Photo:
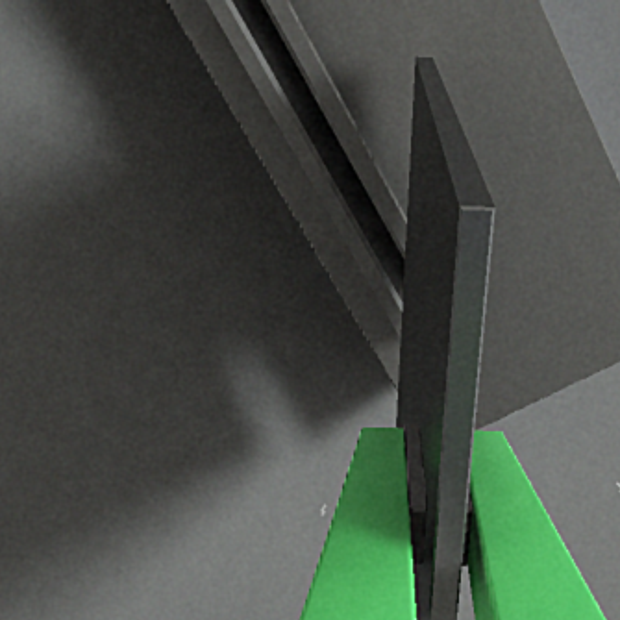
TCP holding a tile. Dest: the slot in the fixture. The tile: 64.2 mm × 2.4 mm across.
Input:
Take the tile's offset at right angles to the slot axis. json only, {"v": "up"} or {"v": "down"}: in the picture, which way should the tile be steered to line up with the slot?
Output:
{"v": "up"}

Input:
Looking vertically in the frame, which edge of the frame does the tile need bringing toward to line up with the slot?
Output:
The top edge

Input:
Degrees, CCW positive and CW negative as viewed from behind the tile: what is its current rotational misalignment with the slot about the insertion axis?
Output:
-31.0°

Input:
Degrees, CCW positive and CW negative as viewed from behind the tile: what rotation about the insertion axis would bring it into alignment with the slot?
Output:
31.0°

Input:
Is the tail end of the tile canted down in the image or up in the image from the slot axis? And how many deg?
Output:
down, 0.3°

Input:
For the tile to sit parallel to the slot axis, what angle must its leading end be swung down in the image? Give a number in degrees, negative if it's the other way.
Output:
0.3

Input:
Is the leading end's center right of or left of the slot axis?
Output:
right

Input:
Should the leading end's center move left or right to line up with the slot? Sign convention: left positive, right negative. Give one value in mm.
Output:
14

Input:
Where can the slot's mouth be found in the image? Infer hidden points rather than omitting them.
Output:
(320, 134)

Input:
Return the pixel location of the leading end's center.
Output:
(411, 278)

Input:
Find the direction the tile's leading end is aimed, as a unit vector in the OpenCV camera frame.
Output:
[0.02, -0.46, 0.89]

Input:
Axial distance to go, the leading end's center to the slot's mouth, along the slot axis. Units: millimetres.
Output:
Can't tell exactly when looking along the axis: probably 0 to 4 mm. A look from the side would help.

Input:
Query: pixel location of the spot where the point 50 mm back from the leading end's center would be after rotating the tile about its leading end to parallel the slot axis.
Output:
(424, 419)

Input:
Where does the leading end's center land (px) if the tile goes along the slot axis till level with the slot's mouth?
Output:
(411, 274)
